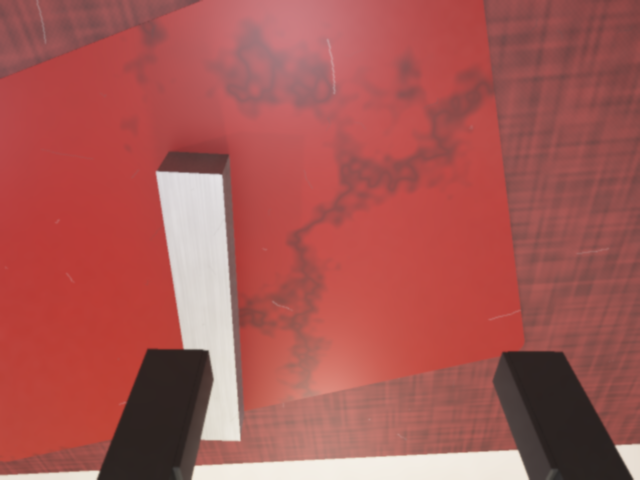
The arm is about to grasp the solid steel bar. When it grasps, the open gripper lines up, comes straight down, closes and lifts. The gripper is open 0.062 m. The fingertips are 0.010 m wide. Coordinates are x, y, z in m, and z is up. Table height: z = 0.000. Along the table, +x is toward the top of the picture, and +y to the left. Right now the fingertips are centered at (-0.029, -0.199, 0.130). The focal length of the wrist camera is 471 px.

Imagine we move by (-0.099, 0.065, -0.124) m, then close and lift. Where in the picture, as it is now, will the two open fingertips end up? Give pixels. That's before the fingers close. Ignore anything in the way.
(158, 307) and (271, 308)

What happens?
It's held firmly, and lifts cleanly.
